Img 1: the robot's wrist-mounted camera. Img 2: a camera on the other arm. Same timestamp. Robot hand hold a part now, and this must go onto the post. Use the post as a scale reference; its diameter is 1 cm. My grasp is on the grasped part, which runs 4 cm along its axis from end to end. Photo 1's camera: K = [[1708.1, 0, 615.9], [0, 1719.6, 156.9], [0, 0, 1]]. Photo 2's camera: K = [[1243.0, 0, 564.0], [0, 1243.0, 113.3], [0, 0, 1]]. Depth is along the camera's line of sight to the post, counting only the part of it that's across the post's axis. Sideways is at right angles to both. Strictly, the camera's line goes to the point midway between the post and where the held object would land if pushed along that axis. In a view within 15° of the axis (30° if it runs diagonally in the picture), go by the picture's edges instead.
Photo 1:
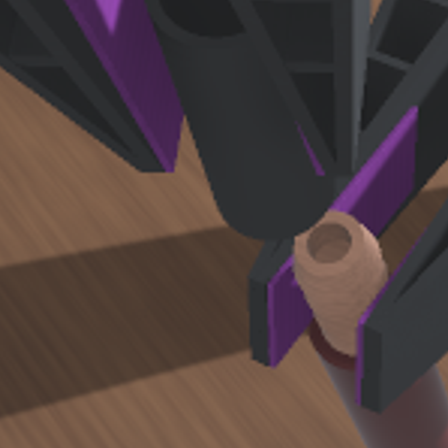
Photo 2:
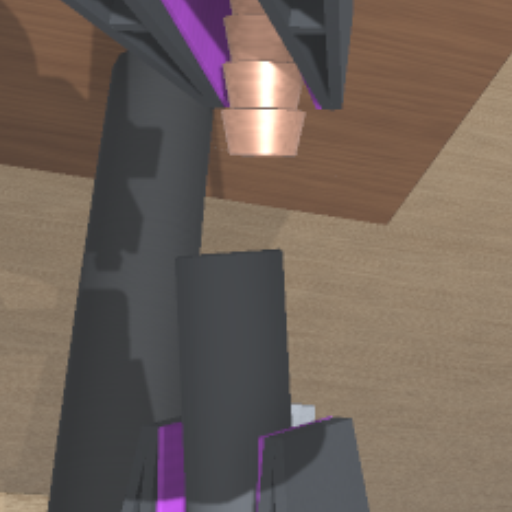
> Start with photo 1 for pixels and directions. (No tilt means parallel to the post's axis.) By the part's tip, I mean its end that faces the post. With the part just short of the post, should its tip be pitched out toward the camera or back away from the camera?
Out toward the camera
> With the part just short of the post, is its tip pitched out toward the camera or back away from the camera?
Back away from the camera
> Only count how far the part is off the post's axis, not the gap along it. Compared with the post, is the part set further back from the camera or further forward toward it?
Further back
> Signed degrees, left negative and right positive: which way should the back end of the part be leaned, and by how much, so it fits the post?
-4°
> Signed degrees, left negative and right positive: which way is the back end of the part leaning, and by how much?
+4°
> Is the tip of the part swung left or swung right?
It's swung left.
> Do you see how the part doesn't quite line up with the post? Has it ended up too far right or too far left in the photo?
It's ended up too far left.
